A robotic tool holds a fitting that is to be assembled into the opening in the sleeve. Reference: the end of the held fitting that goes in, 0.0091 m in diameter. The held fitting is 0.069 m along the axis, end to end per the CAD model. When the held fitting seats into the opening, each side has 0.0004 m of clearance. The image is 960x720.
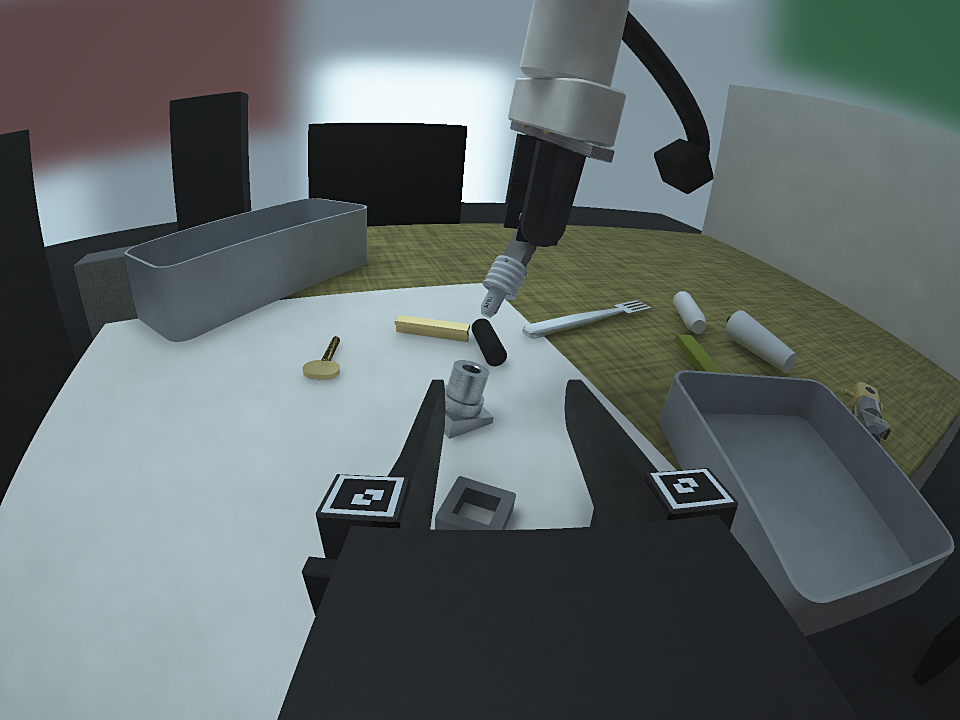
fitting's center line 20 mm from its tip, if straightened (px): x=496, y=278
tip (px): x=485, y=315
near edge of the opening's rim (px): x=470, y=371

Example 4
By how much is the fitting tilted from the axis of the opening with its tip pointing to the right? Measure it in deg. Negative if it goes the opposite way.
-10

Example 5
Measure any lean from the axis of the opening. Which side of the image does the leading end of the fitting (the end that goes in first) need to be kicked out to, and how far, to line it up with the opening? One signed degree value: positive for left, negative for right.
-10°
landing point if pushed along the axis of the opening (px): x=469, y=368
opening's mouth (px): x=471, y=368
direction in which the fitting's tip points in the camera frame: [-0.46, 0.88, -0.14]

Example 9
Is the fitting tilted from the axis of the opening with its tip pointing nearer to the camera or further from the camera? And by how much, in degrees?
29 degrees nearer
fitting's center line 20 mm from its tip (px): x=502, y=282
